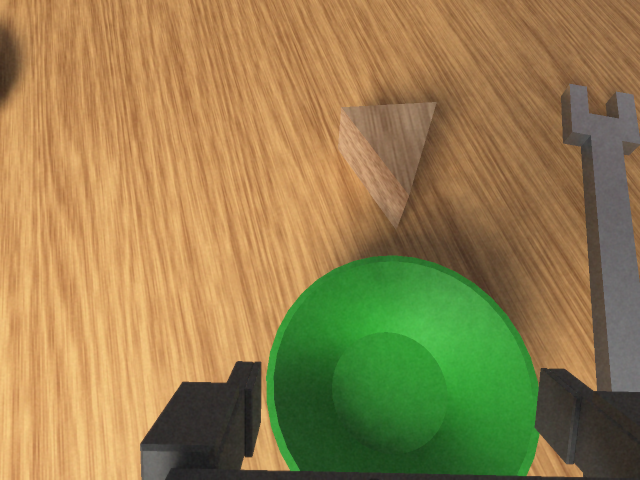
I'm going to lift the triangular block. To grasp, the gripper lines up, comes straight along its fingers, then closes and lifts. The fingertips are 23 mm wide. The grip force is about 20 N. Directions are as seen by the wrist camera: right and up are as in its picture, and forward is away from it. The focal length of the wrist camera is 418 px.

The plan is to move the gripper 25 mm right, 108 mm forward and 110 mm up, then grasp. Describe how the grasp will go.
It slips out of the fingers as they lift.

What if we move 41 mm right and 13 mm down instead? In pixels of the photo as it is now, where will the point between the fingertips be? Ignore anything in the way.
(515, 432)

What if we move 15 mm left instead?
(358, 394)

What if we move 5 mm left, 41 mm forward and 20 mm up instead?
(371, 315)

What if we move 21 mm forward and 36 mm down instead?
(389, 465)

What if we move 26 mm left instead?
(325, 394)
